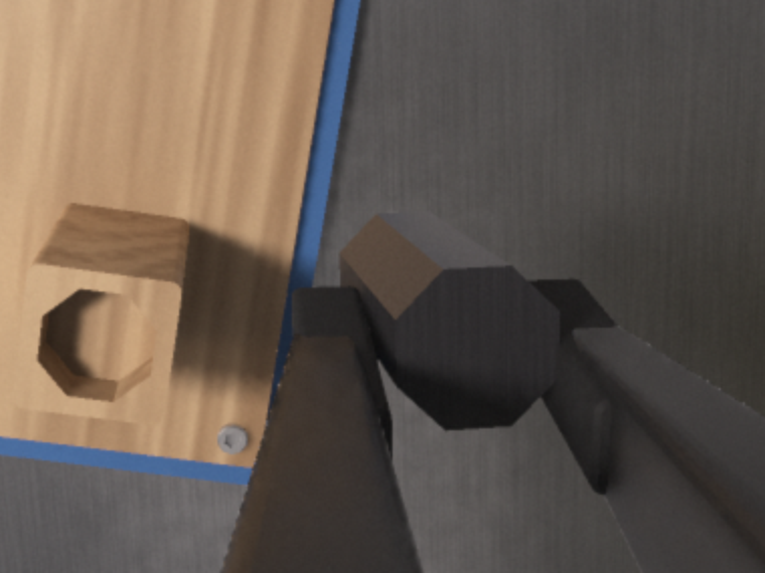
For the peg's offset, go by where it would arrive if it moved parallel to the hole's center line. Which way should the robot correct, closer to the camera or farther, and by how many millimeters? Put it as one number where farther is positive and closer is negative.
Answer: +15.8 mm

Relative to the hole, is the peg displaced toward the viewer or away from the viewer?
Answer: Toward the viewer

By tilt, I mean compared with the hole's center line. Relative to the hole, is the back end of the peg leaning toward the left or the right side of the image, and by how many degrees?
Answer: Toward the right side, 3 degrees

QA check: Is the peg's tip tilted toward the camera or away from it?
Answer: The tip is tilted 4° away from the camera.

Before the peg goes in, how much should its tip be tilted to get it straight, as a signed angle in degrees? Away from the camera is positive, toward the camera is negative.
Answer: -4°

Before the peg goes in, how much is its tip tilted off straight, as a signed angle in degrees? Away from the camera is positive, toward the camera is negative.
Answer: +4°

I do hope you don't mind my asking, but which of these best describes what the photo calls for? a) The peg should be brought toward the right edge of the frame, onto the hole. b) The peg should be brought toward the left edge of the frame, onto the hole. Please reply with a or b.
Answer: b

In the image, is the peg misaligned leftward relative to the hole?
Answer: No
